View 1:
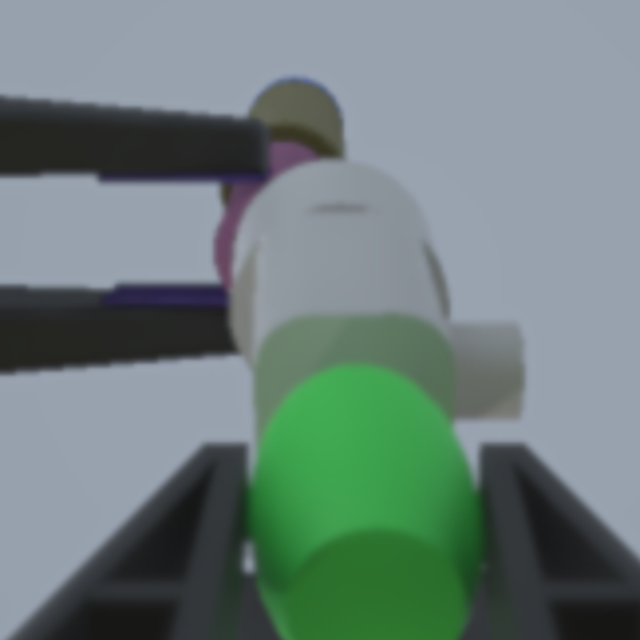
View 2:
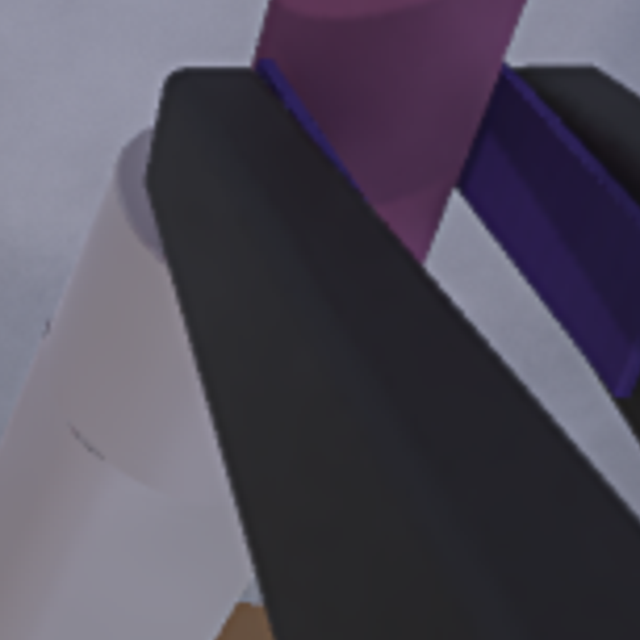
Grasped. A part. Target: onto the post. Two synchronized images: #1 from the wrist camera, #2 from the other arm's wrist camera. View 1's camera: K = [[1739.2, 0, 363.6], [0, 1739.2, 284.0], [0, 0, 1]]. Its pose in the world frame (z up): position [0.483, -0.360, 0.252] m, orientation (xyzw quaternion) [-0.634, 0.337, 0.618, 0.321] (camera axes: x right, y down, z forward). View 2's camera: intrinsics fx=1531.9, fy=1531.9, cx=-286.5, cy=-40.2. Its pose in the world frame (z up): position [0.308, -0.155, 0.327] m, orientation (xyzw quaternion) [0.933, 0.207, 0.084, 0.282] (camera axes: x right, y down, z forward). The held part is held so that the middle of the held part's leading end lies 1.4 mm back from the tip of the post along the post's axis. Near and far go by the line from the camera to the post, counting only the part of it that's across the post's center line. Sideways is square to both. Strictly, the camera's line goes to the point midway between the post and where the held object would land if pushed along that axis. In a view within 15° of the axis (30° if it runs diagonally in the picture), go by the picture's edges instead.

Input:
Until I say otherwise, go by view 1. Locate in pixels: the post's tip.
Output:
(272, 254)

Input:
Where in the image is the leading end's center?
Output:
(334, 255)

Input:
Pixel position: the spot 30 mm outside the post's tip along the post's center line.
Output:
(262, 307)

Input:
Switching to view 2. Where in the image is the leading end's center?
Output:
(265, 213)

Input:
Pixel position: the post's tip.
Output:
(304, 267)

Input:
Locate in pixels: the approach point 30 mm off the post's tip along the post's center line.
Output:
(211, 548)

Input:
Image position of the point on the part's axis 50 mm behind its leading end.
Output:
(67, 617)

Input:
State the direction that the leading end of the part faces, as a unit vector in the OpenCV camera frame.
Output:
[0.15, -0.81, -0.56]

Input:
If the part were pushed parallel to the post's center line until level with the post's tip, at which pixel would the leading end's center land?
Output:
(269, 198)

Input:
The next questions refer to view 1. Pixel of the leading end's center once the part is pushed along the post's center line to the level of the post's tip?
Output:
(334, 253)

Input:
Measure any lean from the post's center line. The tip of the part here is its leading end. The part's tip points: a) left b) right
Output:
a

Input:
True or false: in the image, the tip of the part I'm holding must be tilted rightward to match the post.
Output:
True

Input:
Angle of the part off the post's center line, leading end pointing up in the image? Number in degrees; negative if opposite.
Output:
7.1

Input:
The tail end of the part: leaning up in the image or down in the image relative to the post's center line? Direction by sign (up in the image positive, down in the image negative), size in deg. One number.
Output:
-7.1
